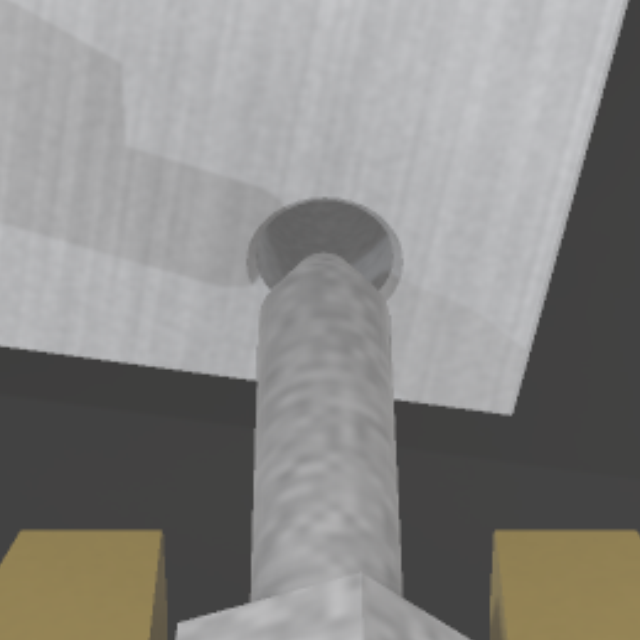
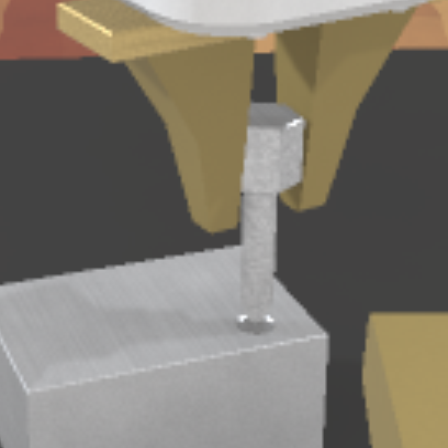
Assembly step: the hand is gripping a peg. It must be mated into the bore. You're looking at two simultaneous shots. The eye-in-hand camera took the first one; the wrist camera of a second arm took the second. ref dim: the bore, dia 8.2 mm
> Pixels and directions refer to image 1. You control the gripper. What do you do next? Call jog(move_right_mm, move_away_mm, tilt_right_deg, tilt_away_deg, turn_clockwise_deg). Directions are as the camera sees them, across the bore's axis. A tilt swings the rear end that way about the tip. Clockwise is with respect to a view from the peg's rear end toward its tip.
jog(0.1, 0.0, 0, 0, 0)

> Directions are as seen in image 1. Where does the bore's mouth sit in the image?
(324, 262)

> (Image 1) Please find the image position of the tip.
(323, 275)

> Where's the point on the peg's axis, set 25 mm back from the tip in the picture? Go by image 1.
(326, 562)

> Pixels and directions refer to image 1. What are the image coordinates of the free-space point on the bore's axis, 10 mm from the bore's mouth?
(324, 364)

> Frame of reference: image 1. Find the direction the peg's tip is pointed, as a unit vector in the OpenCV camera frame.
[0.00, -0.59, 0.81]

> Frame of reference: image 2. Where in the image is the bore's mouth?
(255, 324)

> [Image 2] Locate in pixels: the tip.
(255, 319)

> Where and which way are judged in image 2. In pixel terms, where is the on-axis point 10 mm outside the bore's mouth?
(256, 285)

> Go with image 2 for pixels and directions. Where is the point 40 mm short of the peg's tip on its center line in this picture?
(261, 157)

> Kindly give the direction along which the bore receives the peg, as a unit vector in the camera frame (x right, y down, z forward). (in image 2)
[0.01, 0.92, 0.40]

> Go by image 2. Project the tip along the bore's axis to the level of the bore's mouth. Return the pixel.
(255, 324)

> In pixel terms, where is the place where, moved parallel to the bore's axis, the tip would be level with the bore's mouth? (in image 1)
(323, 262)
